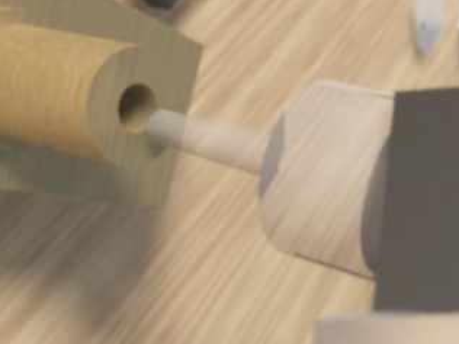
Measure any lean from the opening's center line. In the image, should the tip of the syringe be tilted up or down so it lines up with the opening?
down
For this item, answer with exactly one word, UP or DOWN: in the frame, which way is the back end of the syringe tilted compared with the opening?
DOWN
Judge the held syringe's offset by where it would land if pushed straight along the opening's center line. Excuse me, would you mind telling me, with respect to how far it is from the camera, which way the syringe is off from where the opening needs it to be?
Too far from the camera
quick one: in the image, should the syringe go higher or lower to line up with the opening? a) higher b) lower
a
